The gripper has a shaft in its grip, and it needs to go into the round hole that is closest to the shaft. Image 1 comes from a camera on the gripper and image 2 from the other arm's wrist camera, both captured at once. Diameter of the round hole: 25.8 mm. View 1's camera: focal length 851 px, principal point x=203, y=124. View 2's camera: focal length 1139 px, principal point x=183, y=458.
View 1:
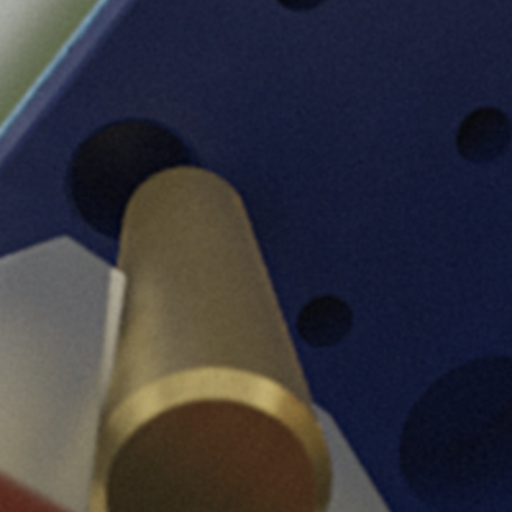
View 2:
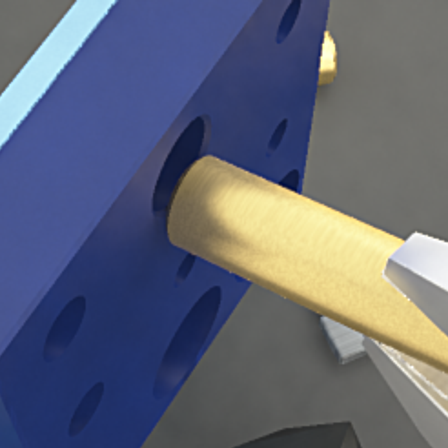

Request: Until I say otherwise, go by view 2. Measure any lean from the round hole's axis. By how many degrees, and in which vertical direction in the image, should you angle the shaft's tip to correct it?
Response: 3° up

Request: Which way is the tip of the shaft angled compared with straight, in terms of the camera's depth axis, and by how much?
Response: Away from the camera, 6°

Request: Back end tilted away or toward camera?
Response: toward

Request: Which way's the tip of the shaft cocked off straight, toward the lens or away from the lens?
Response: Away

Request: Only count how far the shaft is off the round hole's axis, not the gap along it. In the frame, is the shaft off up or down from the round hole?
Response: down

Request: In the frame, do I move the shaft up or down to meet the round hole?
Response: up

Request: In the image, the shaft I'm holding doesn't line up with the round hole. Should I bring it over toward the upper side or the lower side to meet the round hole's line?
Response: upper

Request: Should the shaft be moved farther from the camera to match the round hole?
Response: No

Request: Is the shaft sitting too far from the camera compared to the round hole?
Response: Yes
